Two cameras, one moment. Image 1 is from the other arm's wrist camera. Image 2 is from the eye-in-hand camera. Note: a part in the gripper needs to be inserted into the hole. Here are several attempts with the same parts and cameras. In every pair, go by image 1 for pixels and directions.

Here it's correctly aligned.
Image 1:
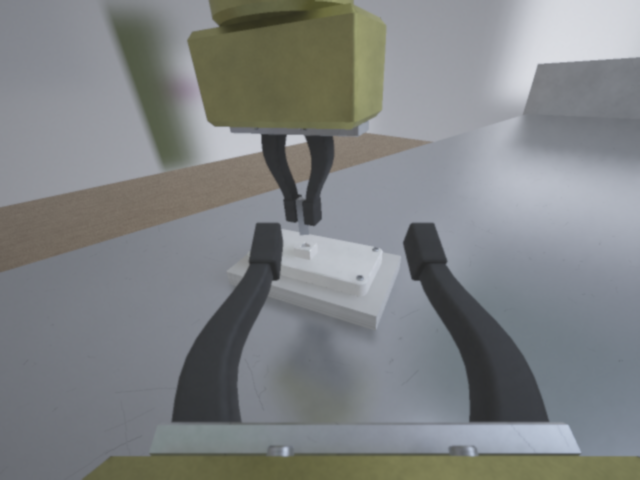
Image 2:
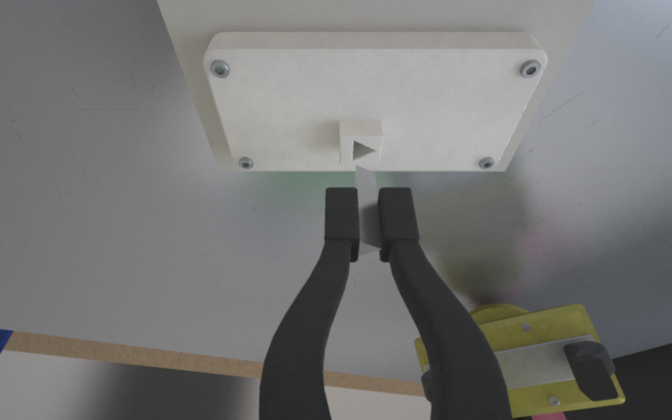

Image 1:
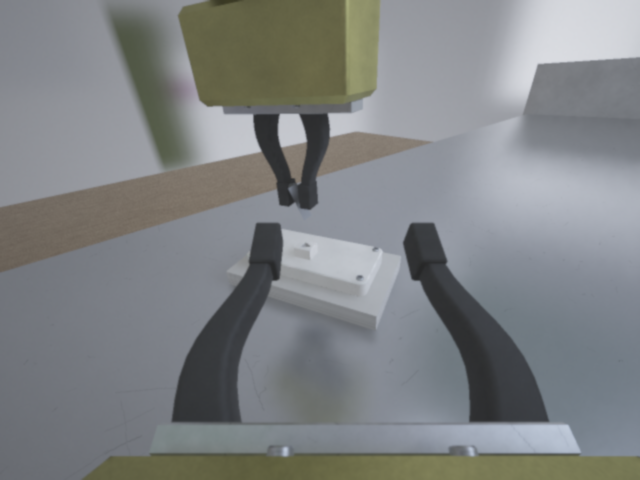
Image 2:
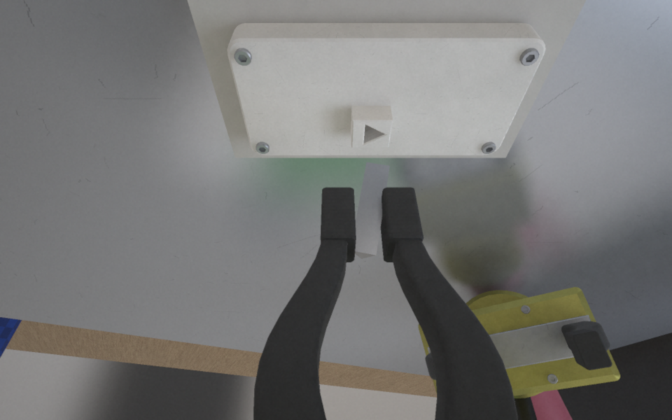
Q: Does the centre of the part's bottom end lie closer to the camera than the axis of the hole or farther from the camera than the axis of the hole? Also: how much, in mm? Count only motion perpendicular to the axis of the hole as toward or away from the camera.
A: 5 mm farther

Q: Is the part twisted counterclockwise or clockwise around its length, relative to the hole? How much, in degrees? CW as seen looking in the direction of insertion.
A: 29 deg counterclockwise
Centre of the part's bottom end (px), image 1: (306, 217)
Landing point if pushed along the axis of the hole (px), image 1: (308, 241)

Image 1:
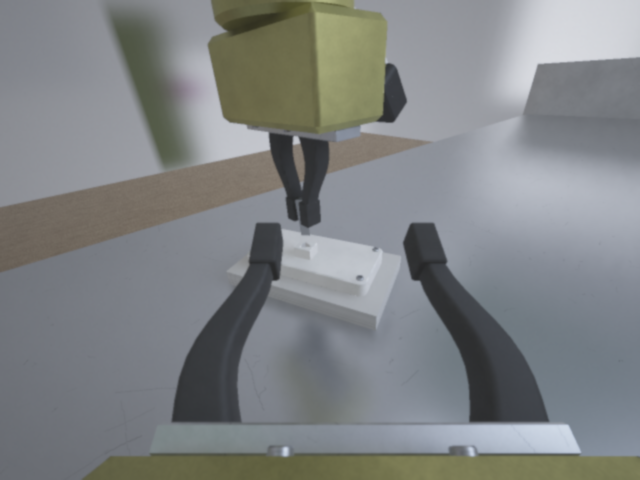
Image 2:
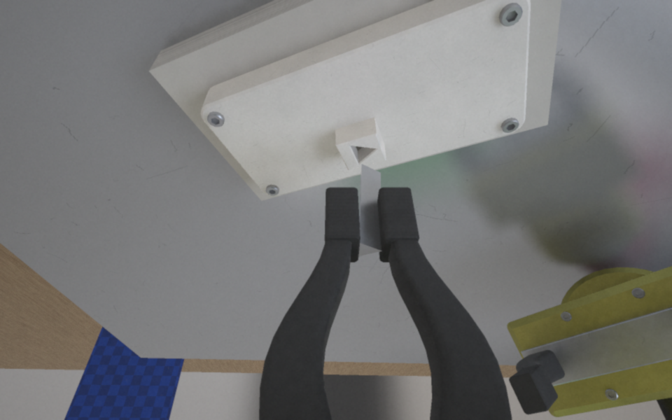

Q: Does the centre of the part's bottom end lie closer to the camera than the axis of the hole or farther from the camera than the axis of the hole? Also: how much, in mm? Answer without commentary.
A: 0 mm

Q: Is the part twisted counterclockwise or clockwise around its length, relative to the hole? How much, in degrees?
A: 21 deg clockwise
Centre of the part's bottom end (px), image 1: (306, 234)
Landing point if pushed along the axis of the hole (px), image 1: (307, 245)

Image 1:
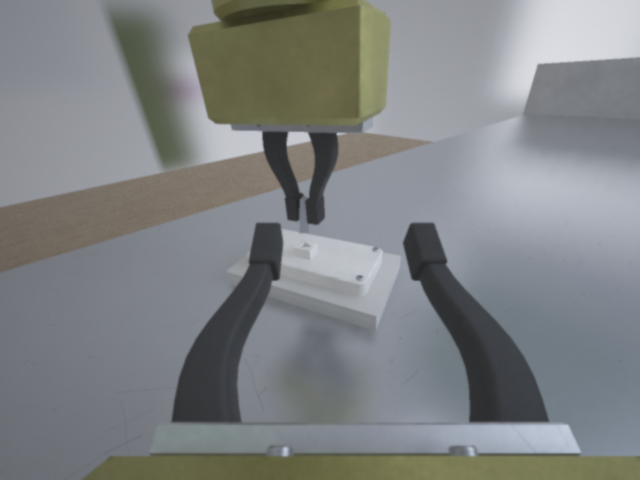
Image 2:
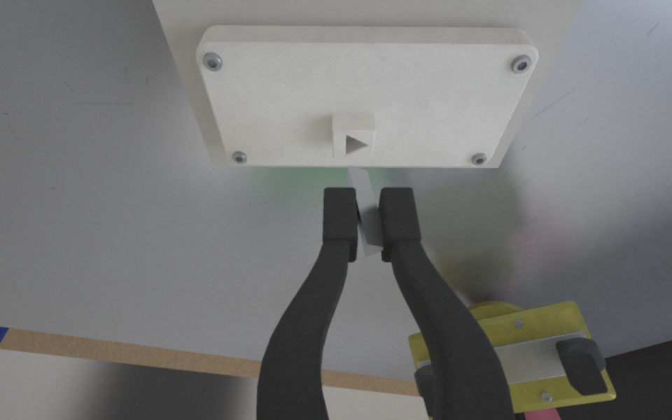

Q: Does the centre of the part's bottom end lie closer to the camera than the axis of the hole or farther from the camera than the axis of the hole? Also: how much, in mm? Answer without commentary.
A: 0 mm

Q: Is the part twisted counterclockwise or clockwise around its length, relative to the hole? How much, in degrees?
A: 0 deg
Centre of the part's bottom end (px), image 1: (303, 231)
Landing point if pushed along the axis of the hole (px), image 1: (305, 245)

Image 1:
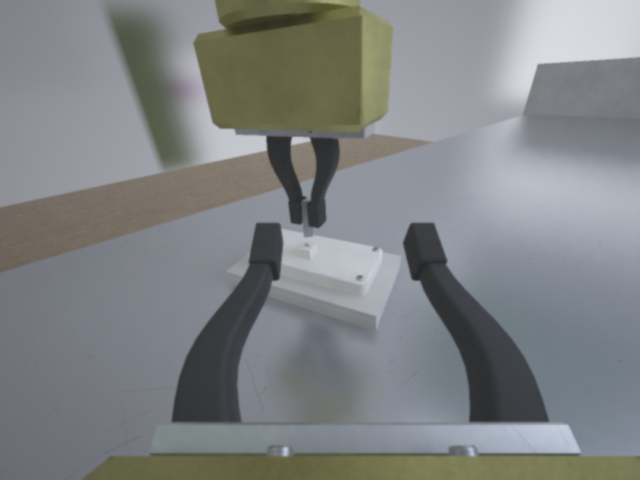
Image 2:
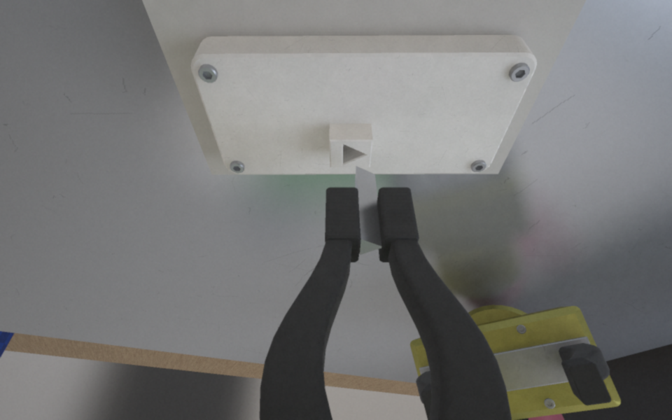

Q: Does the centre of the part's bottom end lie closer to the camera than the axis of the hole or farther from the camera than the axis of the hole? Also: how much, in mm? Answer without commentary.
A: 2 mm closer

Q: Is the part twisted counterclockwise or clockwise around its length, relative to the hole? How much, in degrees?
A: 0 deg
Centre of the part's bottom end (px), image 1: (308, 236)
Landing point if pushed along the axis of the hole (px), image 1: (309, 246)

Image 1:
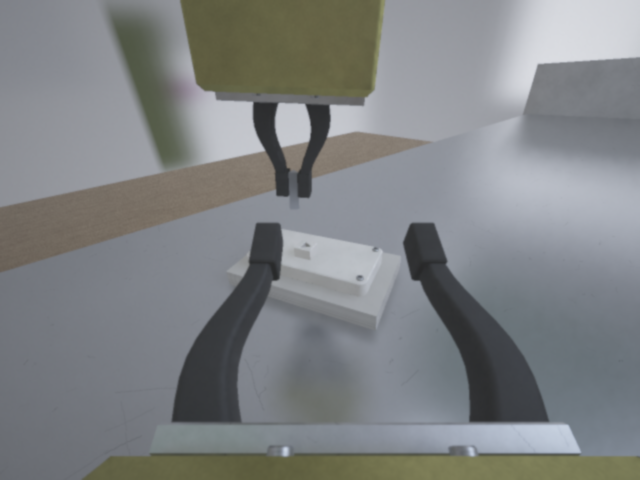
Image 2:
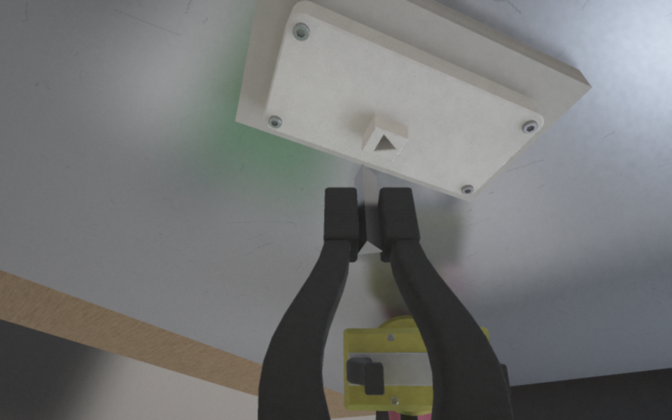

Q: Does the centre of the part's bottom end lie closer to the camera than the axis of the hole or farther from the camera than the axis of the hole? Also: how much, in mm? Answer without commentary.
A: 12 mm farther

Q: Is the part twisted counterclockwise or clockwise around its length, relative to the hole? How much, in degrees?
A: 2 deg counterclockwise
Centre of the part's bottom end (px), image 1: (294, 208)
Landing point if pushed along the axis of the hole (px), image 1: (297, 238)
